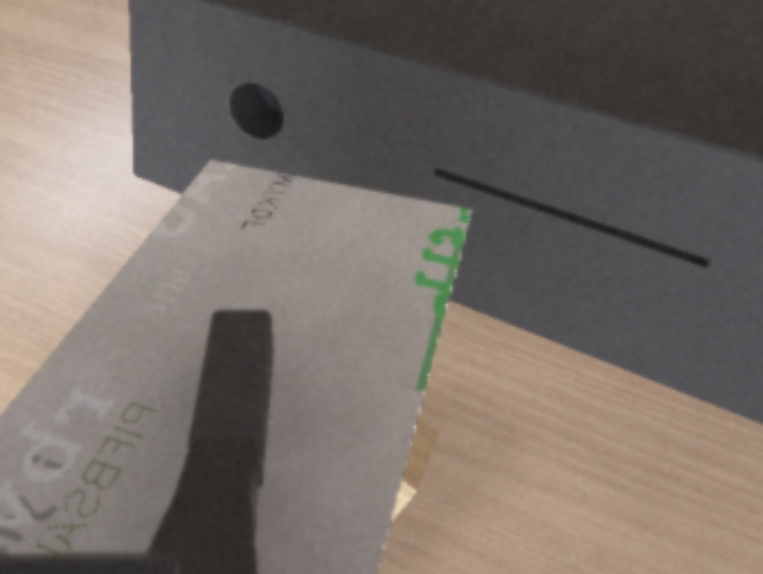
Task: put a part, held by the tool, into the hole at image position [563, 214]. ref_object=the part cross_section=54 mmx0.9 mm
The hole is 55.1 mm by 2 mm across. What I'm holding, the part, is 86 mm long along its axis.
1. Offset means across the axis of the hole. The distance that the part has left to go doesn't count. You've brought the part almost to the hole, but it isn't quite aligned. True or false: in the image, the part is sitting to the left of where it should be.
True
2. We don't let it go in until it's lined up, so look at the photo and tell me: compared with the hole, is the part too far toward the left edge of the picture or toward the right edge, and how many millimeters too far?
Toward the left edge, 42.0 mm
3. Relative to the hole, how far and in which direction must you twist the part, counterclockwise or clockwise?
Twist it 6° clockwise.
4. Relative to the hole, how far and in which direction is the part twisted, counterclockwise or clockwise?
It's twisted 6° counterclockwise.
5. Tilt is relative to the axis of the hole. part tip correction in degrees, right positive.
7
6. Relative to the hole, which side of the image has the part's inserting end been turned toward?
Left
